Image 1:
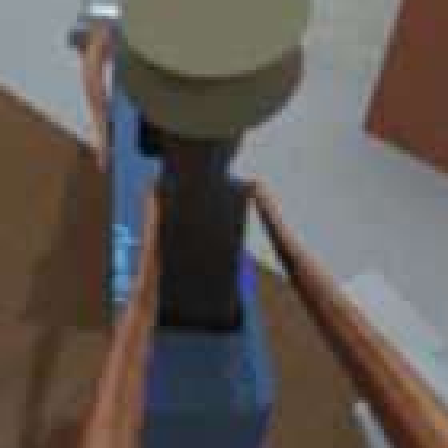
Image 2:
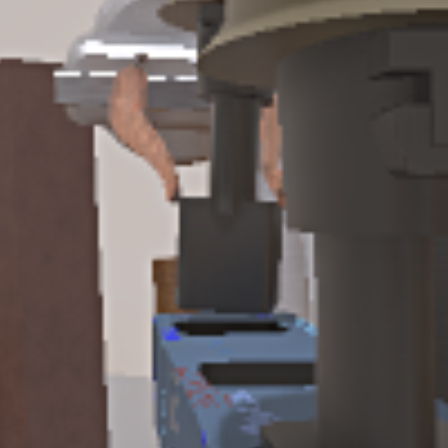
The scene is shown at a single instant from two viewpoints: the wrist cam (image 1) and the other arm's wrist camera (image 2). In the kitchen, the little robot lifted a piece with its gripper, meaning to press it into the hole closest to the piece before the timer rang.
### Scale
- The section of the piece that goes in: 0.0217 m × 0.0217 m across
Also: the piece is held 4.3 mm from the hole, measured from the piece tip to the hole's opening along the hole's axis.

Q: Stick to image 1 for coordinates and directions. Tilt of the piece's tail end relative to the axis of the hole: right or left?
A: Left
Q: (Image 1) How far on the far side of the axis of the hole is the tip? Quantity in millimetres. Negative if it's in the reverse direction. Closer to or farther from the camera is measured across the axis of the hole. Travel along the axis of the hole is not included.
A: -1.4
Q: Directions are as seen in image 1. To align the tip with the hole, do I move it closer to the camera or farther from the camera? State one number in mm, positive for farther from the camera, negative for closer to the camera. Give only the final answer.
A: 1.4
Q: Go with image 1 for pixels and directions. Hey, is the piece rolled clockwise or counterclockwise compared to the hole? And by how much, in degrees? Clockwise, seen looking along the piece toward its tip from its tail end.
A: 16 degrees clockwise
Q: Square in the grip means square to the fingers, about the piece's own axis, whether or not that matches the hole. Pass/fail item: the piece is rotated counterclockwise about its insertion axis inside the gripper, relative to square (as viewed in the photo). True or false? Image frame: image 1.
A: False
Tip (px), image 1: (194,280)
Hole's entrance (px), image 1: (191,288)
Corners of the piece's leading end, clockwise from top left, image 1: (161,240), (241,257), (230,326), (142,306)
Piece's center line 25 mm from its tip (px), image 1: (200,202)
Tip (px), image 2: (228,307)
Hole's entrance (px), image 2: (229,327)
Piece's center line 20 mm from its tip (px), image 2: (232,219)
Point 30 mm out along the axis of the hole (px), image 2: (227,194)
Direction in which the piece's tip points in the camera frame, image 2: [-0.04, 1.00, 0.01]
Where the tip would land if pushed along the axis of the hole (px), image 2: (228,326)
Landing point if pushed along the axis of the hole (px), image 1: (192,292)
